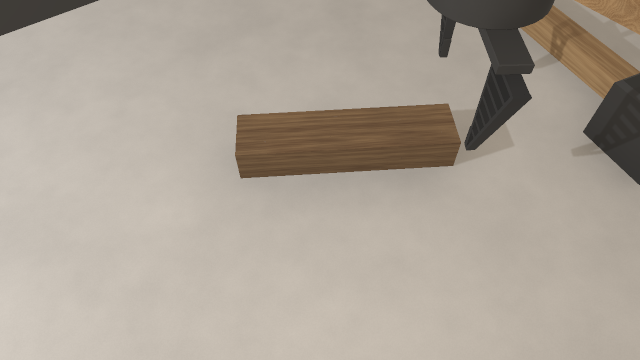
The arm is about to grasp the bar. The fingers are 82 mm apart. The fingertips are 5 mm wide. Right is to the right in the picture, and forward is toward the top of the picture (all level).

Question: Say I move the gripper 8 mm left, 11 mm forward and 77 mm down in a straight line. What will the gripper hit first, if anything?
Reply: The table
